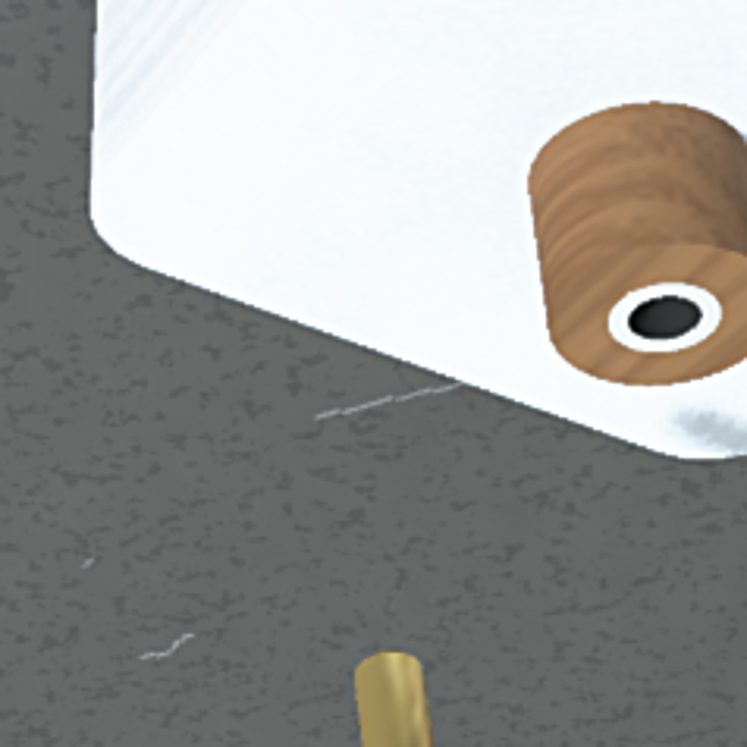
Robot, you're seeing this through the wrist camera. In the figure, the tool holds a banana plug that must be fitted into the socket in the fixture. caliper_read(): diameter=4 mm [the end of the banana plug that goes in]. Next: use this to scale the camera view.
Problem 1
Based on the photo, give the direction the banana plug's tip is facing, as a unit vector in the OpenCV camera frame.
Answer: [-0.05, -0.61, 0.79]

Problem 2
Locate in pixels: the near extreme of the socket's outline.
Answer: [663, 295]

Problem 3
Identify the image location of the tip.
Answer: [387, 665]

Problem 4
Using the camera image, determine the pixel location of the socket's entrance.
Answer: [664, 317]

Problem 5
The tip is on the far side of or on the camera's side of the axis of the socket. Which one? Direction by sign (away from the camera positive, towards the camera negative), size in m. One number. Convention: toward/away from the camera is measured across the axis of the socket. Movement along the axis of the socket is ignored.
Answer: 0.0024

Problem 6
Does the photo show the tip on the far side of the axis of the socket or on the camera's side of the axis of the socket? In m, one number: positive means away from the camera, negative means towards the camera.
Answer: 0.0024

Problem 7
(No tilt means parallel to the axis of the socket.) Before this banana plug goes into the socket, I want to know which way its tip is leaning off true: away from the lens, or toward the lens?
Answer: Away from the lens

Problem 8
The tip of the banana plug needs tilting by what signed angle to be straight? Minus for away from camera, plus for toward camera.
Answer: +7°

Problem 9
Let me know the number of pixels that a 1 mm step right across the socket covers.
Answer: 16.2

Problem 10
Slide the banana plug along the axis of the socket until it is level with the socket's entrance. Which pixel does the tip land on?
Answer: [366, 372]

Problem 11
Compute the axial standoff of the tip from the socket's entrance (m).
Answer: 0.0208
